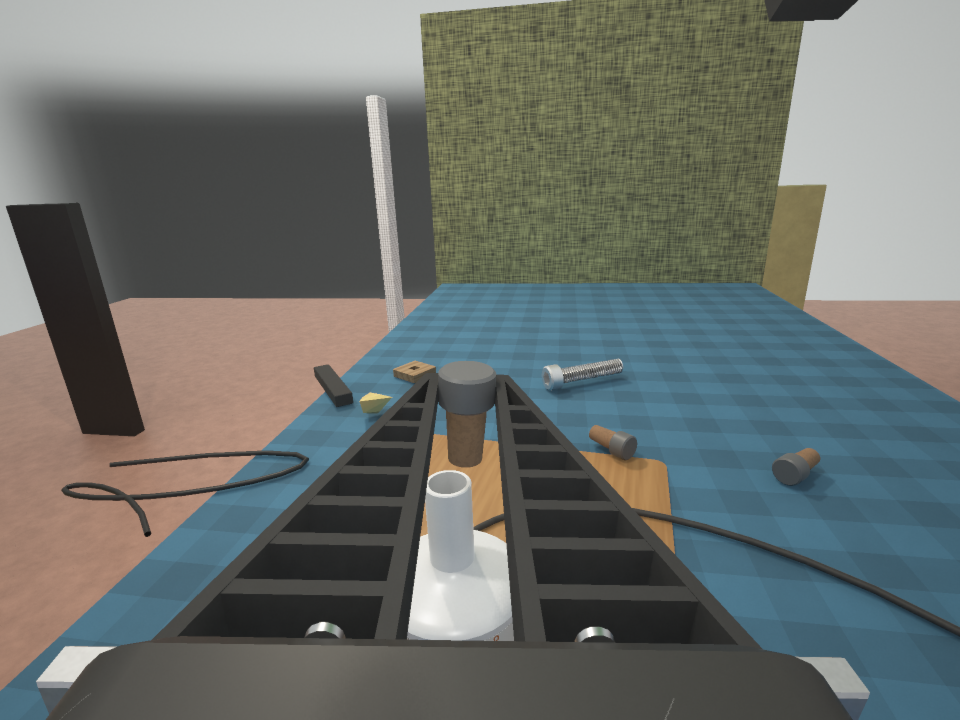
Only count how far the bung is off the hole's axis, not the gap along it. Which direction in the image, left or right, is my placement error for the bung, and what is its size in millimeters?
Right, 6.9 mm

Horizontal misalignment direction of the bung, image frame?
right

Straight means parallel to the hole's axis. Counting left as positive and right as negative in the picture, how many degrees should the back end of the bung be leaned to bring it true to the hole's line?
4°

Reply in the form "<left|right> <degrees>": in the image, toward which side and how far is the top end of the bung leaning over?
right 4

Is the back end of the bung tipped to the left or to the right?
right

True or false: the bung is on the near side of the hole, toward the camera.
True

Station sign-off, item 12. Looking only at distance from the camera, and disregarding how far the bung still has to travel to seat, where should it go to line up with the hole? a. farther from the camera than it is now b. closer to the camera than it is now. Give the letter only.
a
